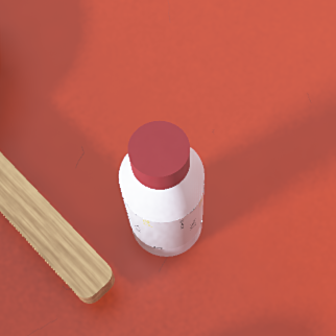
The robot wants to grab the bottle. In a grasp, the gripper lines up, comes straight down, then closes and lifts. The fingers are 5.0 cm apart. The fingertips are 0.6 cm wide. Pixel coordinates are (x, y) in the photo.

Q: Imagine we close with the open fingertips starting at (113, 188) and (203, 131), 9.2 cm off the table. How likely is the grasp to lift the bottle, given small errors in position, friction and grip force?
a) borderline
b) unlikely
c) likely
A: c
